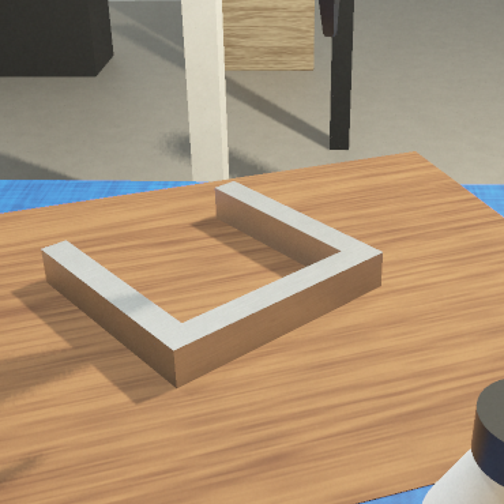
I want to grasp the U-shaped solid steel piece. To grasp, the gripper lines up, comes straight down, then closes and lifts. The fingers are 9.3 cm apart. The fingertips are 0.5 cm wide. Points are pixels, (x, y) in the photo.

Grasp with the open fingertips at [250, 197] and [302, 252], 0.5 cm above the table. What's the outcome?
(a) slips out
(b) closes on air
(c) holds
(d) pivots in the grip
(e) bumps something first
e
